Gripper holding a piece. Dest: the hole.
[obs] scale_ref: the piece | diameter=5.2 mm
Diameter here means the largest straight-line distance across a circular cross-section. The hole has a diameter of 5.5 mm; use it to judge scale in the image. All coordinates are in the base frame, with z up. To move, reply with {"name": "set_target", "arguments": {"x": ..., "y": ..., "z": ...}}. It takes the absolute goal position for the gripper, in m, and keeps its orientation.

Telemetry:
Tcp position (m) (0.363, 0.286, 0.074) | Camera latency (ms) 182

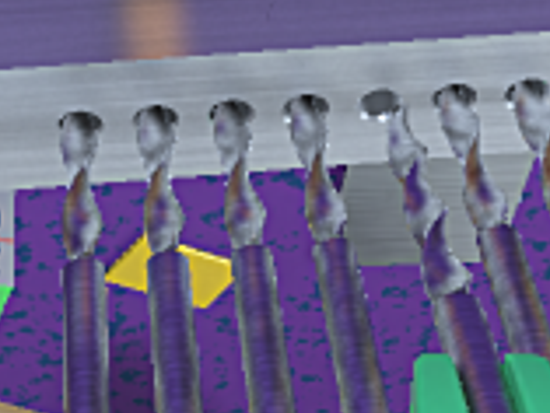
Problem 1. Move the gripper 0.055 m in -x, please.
{"name": "set_target", "arguments": {"x": 0.308, "y": 0.286, "z": 0.074}}
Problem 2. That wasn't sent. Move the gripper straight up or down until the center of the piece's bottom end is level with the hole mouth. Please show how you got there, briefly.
Now at (0.363, 0.286, 0.074)
Move by (0.000, 0.000, -0.003)
x: 0.363 + 0.000 = 0.363
y: 0.286 + 0.000 = 0.286
z: 0.074 - 0.003 = 0.071
=> {"name": "set_target", "arguments": {"x": 0.363, "y": 0.286, "z": 0.071}}
